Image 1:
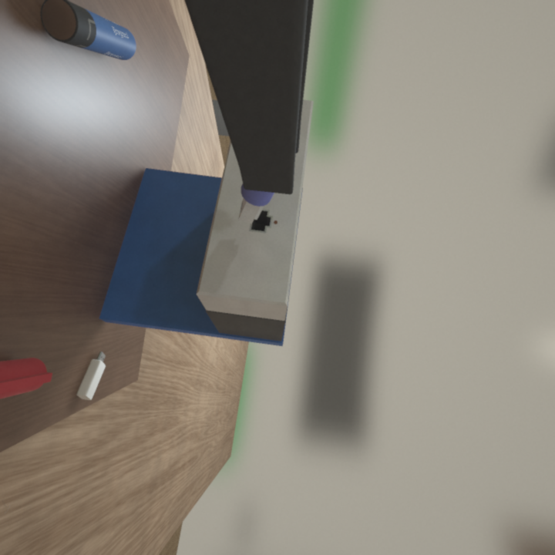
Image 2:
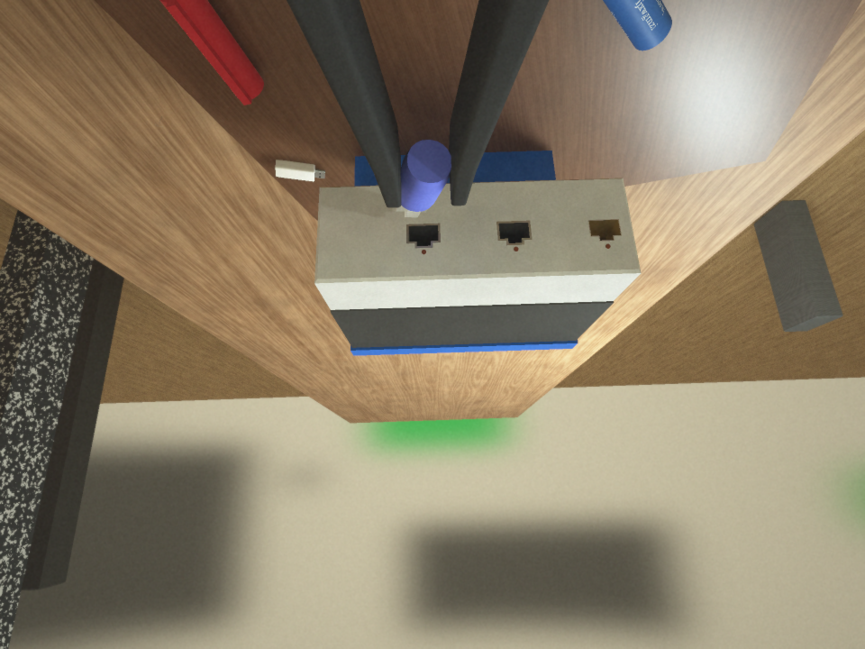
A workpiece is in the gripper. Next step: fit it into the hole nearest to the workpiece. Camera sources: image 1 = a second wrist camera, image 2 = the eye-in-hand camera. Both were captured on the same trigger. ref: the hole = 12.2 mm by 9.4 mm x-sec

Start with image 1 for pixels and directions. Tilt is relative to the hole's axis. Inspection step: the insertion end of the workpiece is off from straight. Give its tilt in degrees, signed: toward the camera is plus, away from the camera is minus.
5°
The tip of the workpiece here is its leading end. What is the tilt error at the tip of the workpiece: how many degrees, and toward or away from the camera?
5° toward the camera
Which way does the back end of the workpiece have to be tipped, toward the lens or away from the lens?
Toward the lens
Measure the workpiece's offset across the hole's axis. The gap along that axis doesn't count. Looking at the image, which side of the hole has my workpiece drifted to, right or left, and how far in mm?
Left, 6.2 mm
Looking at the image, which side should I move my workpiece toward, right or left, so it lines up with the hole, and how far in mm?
Right, 6.2 mm
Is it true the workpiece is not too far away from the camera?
Yes
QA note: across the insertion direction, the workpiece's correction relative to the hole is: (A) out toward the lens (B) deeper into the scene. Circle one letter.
B
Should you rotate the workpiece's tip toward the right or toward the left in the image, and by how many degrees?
Toward the right, 19°
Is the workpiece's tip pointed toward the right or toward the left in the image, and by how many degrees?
Toward the left, 19°
